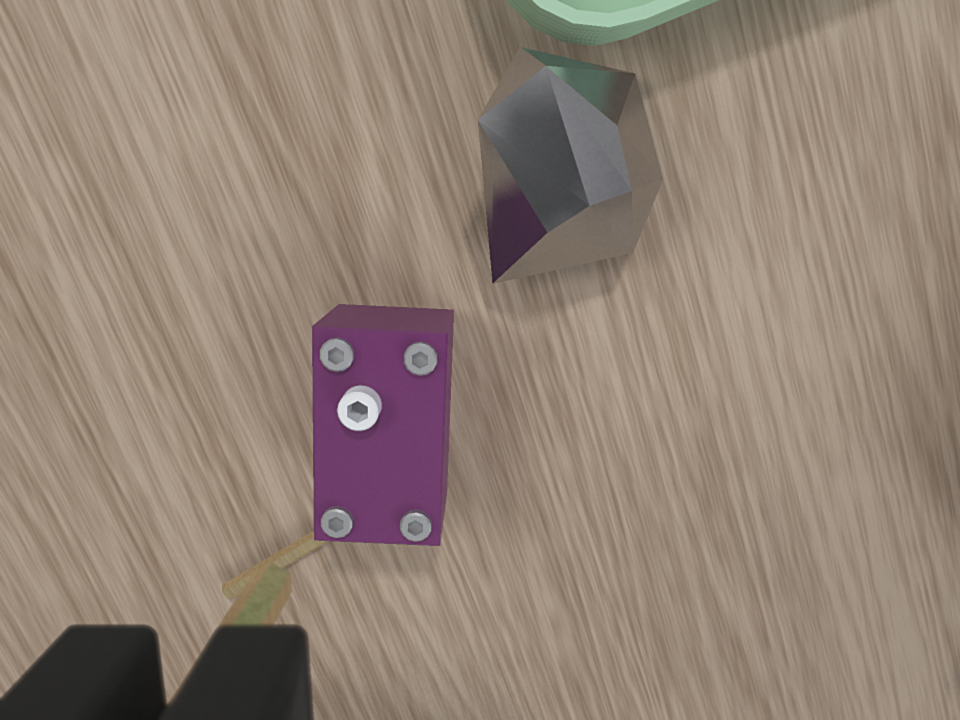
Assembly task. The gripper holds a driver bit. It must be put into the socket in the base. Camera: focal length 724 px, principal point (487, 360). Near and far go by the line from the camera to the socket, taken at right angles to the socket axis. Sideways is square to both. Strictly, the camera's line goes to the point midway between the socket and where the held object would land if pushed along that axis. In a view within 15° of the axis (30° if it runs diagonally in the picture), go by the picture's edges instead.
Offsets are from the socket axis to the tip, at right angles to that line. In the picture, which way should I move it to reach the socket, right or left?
left
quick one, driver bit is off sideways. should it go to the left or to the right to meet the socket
to the left
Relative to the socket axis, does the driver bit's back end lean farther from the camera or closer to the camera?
farther
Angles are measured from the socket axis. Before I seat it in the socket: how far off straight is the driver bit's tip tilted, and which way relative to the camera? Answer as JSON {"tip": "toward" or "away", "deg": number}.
{"tip": "toward", "deg": 3.2}
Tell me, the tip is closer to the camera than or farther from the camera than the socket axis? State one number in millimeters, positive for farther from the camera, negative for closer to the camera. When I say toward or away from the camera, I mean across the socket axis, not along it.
-4.5
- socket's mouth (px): (357, 412)
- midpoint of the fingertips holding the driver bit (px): (196, 709)
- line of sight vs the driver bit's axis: 37.4°
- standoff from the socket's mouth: 70.6 mm
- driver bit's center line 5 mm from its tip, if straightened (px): (259, 605)
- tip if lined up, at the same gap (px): (247, 607)
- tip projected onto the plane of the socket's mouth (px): (372, 396)
